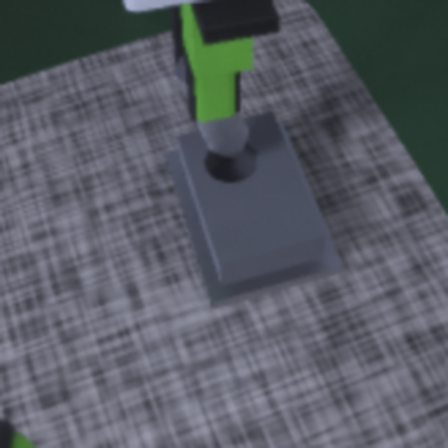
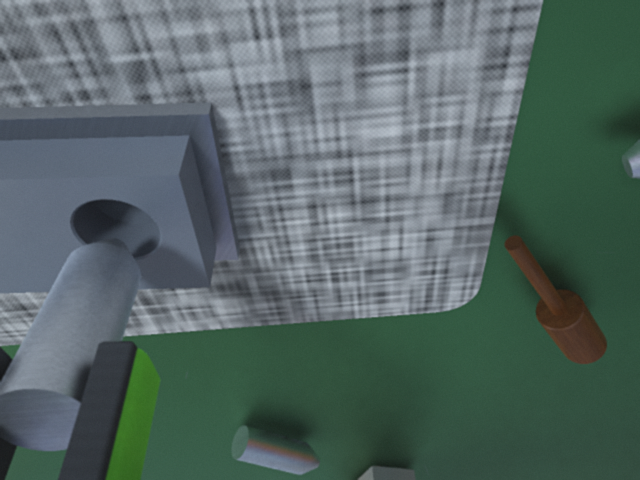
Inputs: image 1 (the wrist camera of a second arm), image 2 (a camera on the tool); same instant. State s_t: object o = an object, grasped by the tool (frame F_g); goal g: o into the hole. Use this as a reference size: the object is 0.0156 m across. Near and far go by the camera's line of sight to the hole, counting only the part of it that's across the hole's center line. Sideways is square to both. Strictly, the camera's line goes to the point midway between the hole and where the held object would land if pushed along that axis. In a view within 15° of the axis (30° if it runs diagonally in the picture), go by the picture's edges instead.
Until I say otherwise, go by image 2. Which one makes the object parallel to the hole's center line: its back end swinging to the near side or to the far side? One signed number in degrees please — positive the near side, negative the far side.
-12

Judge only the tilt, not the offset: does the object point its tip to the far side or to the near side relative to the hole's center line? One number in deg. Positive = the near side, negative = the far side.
-12
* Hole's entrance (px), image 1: (231, 160)
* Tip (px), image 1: (234, 152)
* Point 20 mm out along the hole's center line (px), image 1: (228, 125)
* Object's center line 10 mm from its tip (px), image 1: (226, 135)
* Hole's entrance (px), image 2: (117, 232)
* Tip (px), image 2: (114, 248)
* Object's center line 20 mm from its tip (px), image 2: (89, 306)
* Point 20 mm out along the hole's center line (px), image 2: (92, 300)
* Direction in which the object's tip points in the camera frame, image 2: [-0.10, -0.57, 0.82]
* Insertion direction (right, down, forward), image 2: [-0.02, -0.72, 0.69]
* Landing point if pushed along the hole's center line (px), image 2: (118, 235)
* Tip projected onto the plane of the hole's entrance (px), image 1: (234, 159)
